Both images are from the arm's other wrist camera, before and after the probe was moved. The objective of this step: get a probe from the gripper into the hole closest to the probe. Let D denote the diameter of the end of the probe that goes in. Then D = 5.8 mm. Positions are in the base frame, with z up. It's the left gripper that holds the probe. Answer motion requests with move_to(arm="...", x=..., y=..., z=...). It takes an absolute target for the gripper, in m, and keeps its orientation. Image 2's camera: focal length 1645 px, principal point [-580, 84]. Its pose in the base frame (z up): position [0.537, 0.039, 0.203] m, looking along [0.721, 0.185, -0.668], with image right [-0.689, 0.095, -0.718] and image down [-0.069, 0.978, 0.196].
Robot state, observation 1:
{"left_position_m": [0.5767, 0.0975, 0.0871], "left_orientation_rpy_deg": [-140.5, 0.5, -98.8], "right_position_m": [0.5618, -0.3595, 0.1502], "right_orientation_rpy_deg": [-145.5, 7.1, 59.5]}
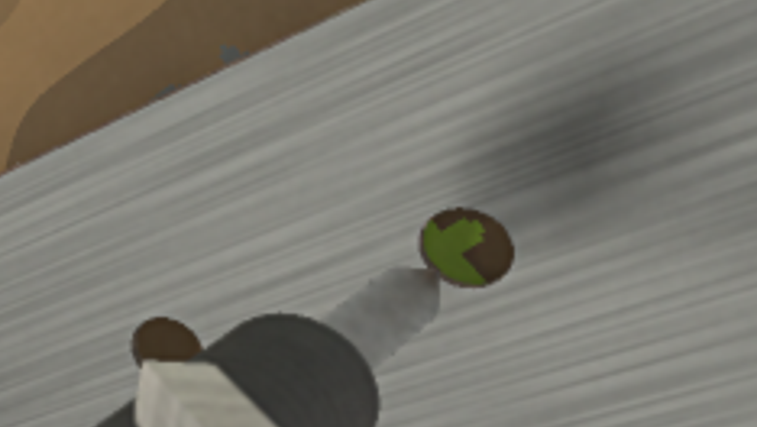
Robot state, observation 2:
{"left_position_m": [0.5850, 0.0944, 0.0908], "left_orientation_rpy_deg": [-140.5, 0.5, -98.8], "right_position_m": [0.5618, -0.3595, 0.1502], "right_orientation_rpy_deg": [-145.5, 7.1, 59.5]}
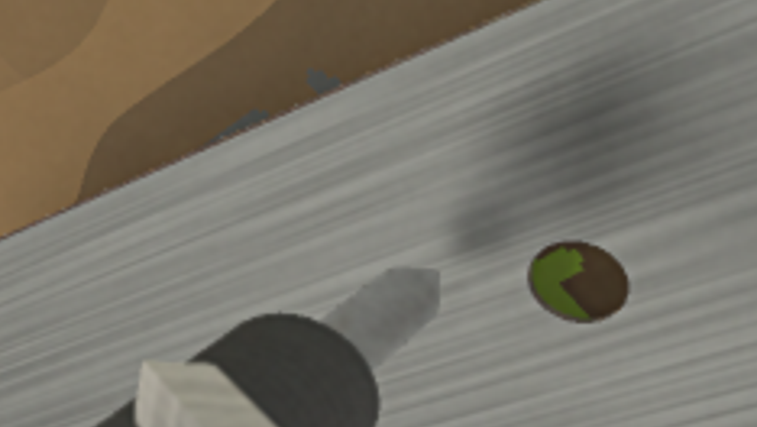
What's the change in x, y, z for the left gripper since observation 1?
[0.0083, -0.0031, 0.0037]
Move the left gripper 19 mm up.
move_to(arm="left", x=0.5850, y=0.0944, z=0.1098)
